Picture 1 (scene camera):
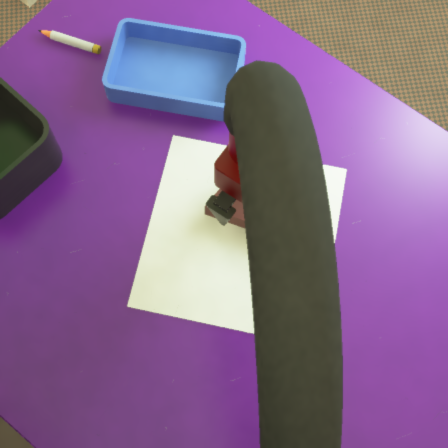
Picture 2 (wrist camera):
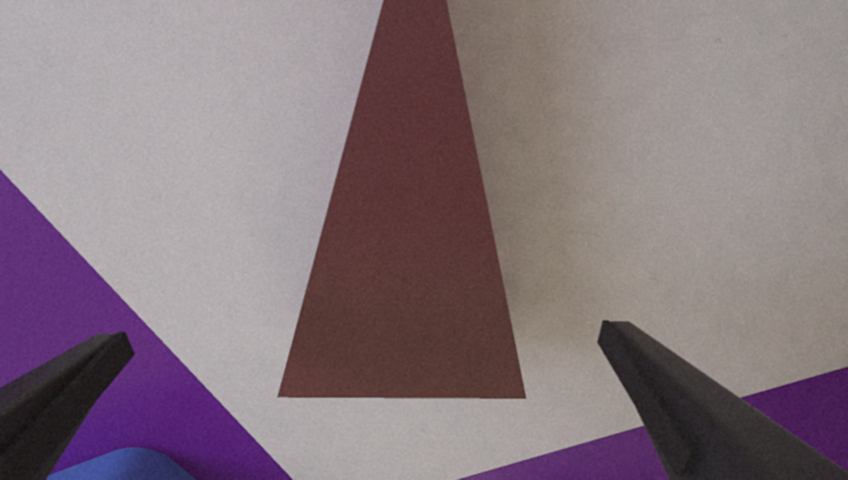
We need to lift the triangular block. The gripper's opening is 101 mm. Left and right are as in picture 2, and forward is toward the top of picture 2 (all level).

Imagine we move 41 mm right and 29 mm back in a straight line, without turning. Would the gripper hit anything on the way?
No
